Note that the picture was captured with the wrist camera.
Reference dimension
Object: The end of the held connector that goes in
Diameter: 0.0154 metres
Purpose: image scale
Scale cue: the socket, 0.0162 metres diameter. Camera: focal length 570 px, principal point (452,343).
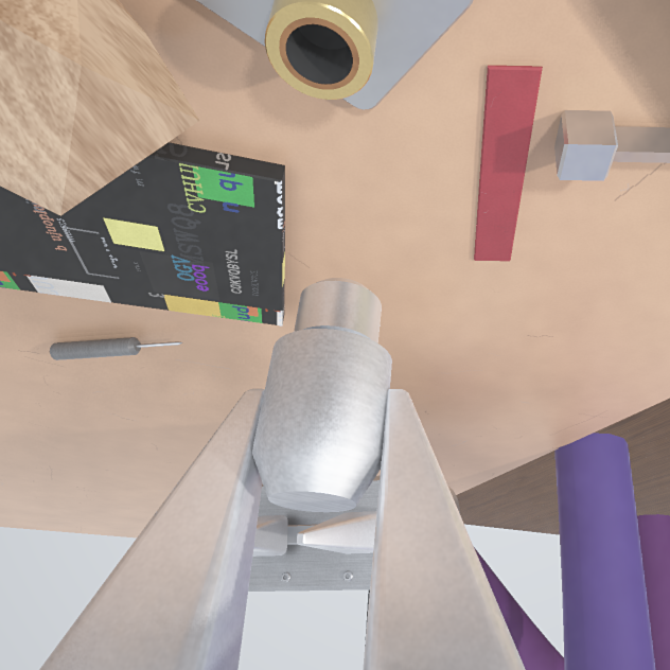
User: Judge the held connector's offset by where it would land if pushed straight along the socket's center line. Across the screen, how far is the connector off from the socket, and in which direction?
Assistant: 12.7 mm to the right
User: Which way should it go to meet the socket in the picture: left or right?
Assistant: Left
